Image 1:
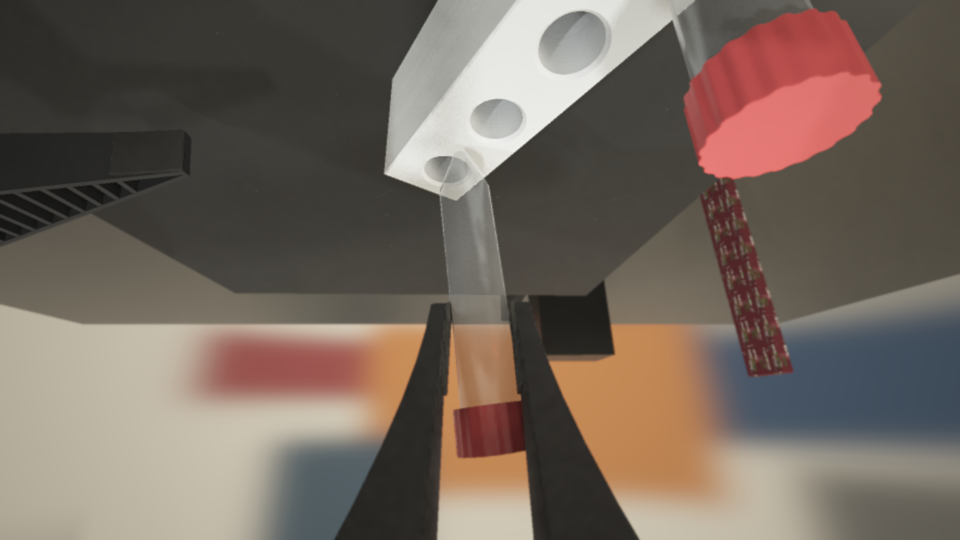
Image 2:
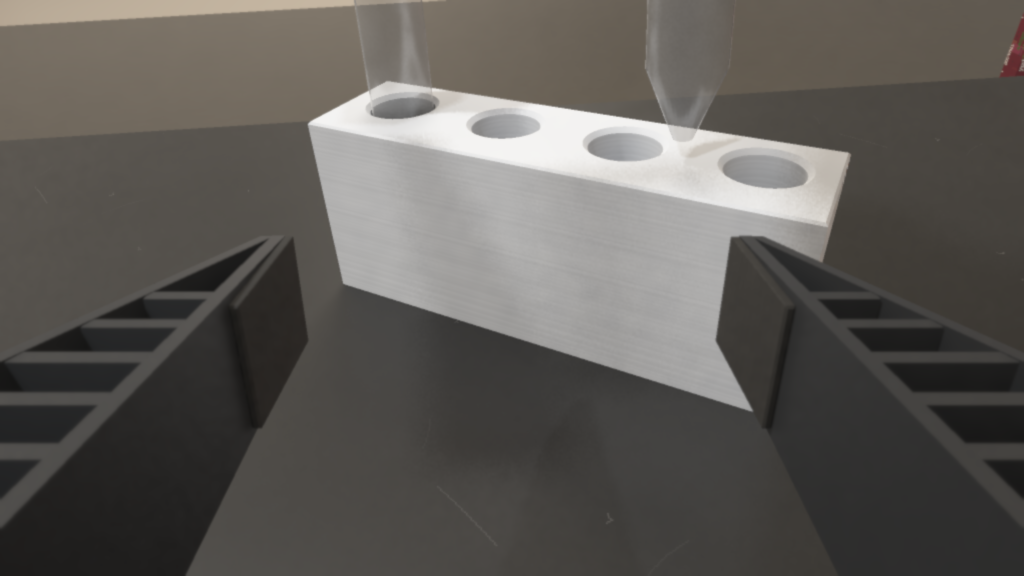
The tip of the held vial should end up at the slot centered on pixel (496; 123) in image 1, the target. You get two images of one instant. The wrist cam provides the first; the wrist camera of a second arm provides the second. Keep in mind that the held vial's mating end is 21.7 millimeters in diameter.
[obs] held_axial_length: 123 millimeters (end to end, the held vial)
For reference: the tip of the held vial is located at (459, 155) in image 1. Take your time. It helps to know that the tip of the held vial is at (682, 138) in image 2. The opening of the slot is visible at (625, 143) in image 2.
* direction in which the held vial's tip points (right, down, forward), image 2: [0.06, 0.87, 0.50]

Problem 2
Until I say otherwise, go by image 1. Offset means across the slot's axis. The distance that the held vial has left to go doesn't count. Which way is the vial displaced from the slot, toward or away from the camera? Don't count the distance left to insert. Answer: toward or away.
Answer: away
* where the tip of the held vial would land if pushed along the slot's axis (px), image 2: (679, 162)

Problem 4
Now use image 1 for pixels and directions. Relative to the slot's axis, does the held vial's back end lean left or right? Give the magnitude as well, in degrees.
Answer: 6° right

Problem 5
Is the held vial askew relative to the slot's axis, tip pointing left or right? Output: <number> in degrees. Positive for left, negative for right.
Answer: 6
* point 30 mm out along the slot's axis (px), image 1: (498, 181)
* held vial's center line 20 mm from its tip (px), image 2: (687, 65)

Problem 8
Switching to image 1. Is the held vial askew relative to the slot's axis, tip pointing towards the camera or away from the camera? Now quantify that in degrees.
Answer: 0°
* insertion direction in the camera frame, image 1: [-0.02, -0.94, 0.35]
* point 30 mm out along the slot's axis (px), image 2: (631, 42)

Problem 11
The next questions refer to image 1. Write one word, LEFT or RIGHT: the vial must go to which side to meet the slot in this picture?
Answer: RIGHT

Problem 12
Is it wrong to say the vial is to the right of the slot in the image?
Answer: Yes
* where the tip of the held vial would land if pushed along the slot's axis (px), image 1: (459, 142)
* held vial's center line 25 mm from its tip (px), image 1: (465, 201)
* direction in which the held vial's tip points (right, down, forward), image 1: [-0.12, -0.93, 0.35]

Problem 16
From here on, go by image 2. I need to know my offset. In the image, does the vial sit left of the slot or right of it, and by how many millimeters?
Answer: Right of it, 16.2 mm

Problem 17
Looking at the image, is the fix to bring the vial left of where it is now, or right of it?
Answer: The fix is to bring it left.
